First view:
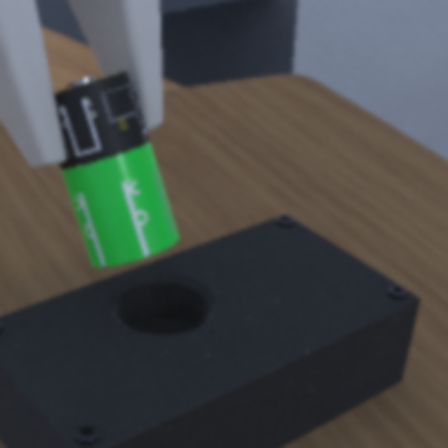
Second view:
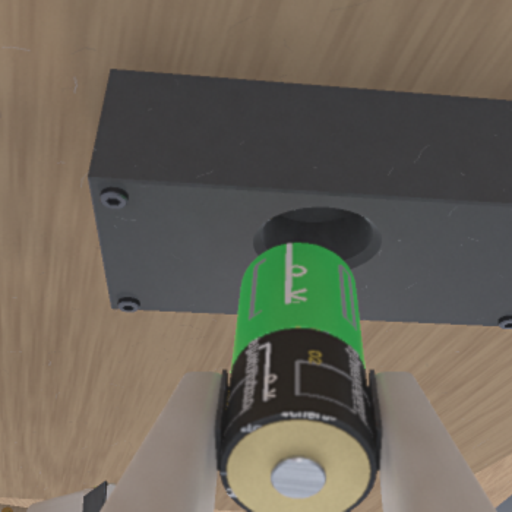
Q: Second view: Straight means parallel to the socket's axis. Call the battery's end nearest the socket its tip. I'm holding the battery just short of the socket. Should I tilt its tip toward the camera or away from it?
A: Toward the camera.
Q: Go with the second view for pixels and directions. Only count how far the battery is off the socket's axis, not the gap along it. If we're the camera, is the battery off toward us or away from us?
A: toward us
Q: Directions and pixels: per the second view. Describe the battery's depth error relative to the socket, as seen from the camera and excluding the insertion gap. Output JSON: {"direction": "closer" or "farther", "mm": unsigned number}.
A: {"direction": "closer", "mm": 6}
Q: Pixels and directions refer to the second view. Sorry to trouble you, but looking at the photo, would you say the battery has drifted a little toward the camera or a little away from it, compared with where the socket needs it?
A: toward
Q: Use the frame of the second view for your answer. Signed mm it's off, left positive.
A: 5 mm
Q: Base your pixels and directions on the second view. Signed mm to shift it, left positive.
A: -5 mm
